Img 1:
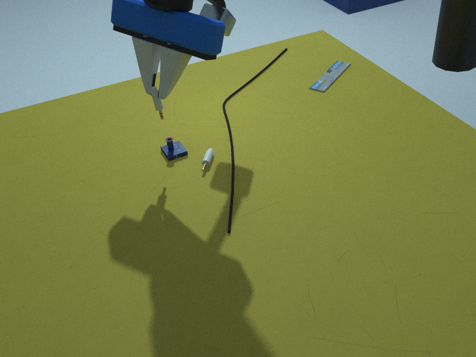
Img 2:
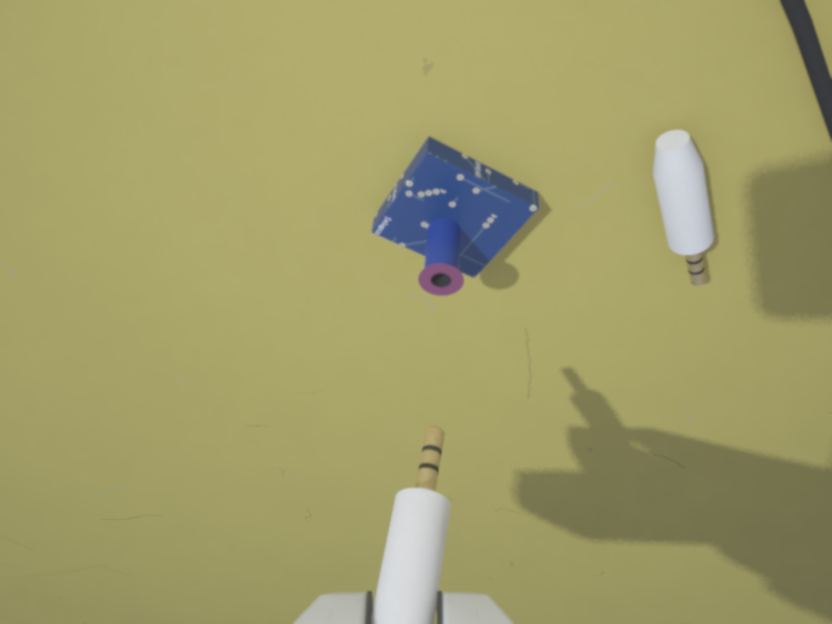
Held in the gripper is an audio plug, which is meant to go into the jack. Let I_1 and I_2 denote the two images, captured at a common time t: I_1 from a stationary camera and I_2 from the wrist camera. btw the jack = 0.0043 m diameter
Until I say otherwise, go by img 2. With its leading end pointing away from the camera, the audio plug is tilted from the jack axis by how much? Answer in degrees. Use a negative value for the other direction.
-0.6
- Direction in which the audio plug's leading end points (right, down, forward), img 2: [0.17, -0.75, 0.64]
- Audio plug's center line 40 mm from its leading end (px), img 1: (153, 88)
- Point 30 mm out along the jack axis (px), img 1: (165, 118)
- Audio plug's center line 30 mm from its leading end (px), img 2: (406, 598)

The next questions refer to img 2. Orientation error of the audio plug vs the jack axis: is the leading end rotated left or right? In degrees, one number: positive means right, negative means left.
5.9

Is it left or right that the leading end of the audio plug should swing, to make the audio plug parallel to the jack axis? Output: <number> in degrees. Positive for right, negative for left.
-5.9
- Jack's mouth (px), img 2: (441, 280)
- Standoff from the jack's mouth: 0.0319 m
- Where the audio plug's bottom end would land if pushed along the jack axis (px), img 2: (442, 298)
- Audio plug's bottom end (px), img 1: (162, 119)
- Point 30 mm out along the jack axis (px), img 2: (434, 403)

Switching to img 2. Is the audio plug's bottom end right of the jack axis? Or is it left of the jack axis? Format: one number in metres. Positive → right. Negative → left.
0.0005

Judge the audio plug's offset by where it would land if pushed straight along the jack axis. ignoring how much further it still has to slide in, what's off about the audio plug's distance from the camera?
it's too far

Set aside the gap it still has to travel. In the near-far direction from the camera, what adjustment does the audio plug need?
Move it nearer the camera.
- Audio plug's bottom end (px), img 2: (435, 429)
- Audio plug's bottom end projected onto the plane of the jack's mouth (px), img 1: (166, 141)
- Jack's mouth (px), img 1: (169, 139)
